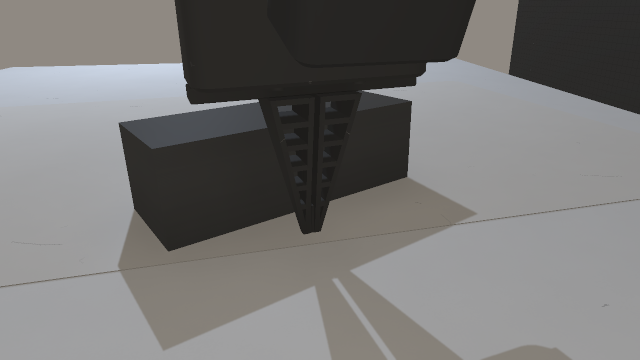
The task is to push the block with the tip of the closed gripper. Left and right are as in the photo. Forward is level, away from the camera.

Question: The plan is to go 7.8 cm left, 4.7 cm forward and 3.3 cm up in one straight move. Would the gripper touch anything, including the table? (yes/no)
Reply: yes
